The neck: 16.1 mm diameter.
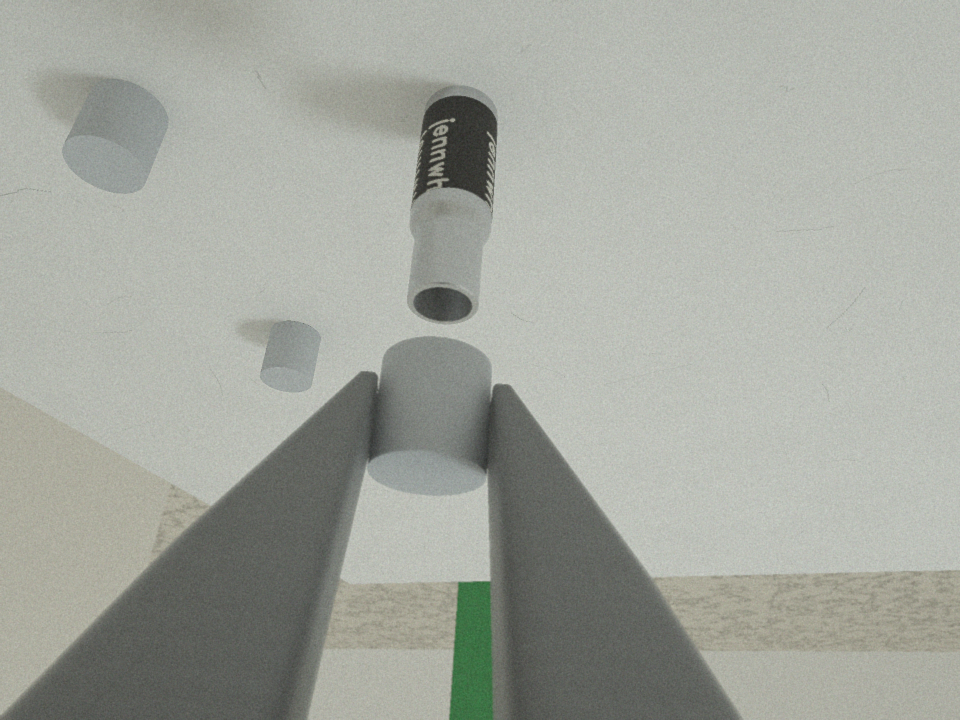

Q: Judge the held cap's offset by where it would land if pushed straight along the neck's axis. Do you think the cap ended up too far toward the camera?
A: Yes
